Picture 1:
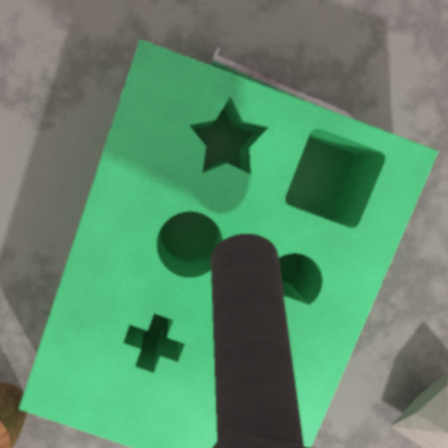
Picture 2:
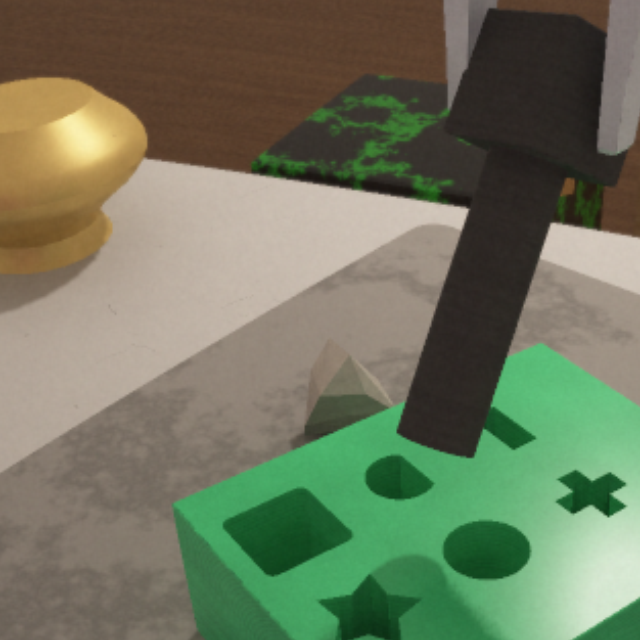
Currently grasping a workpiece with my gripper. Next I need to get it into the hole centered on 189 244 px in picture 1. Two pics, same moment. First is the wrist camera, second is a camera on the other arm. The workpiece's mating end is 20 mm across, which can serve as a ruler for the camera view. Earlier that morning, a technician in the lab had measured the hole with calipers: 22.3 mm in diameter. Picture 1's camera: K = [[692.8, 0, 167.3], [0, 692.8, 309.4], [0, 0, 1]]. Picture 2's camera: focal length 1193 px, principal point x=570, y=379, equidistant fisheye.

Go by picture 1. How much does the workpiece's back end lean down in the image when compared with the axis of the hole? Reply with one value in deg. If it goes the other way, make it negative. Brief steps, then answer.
Tip at x=244, y=259
50 mm back along its center line: x=255, y=396
If it were straight, that would be at x=264, y=290
The difference has a component of 114.7 px down in the image
At about 4.09 px/mm, that's 114.7 / 4.09 = 28.0 mm
Its back end leans asin(28.0 / 50) = 34° that way, so its tip points up in the image
So: 34
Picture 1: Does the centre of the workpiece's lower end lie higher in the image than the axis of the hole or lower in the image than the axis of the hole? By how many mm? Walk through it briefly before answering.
Tip at x=244, y=259, hole at x=189, y=244
Gap along the axis ≈ 26.2 mm
Pushed straight in, it lands at x=237, y=248
Its miss has a component of 3.2 px down in the image
Scale that way ≈ 2.99 px/mm
Offset = 3.2 / 2.99 = 1.1 mm
So: lower, 1.1 mm
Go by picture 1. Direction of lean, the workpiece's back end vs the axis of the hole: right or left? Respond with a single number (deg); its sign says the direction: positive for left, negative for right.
0
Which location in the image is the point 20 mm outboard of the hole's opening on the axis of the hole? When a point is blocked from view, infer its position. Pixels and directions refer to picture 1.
x=190, y=252
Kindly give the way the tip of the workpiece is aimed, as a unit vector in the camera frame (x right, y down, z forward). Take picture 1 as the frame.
[0.02, -0.73, 0.69]
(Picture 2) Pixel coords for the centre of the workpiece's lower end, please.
x=435, y=444
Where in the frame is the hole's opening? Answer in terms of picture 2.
x=486, y=549
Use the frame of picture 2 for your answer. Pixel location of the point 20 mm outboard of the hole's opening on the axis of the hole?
x=487, y=488
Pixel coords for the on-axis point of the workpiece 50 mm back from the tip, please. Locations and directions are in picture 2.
x=499, y=248
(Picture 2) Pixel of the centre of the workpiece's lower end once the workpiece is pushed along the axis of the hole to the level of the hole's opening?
x=436, y=524
